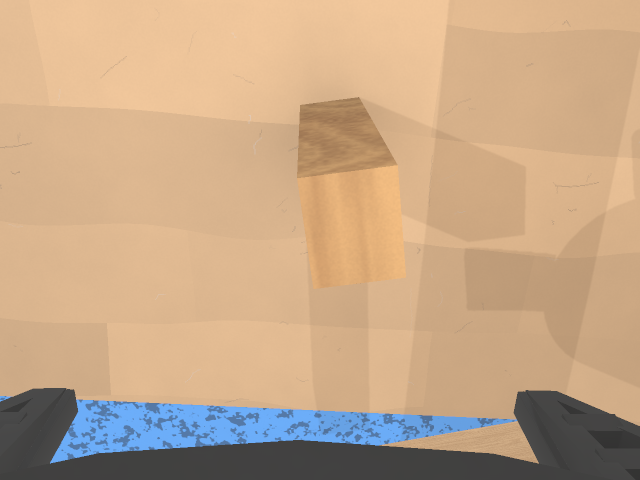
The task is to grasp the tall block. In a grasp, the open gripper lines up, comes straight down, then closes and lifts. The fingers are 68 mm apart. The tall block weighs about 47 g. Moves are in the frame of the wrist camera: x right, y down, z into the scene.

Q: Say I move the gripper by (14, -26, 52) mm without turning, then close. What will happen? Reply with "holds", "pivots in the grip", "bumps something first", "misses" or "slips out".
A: misses
